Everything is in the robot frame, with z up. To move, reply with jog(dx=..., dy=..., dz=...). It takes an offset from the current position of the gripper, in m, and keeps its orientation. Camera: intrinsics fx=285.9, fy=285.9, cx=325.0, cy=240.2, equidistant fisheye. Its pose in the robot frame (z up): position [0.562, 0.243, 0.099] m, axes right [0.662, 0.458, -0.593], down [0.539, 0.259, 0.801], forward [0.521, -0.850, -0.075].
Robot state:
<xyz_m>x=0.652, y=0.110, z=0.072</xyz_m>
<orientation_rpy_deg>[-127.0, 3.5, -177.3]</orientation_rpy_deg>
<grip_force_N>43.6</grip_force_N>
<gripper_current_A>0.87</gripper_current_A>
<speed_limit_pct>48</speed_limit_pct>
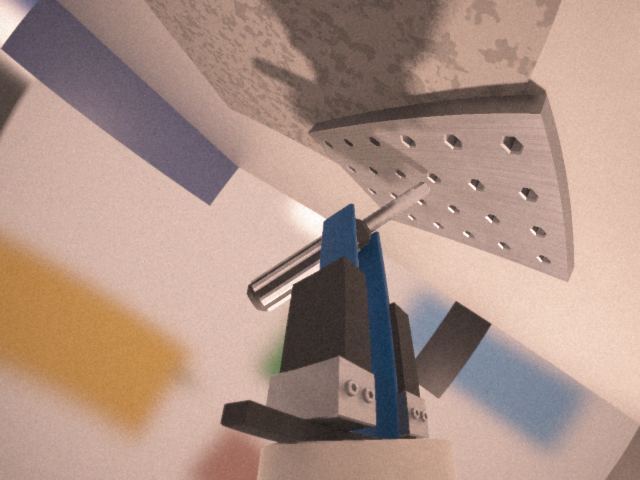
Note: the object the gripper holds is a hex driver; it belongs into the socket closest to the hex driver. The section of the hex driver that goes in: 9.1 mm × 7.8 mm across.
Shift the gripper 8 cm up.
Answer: jog(dx=0.000, dy=0.000, dz=0.080)
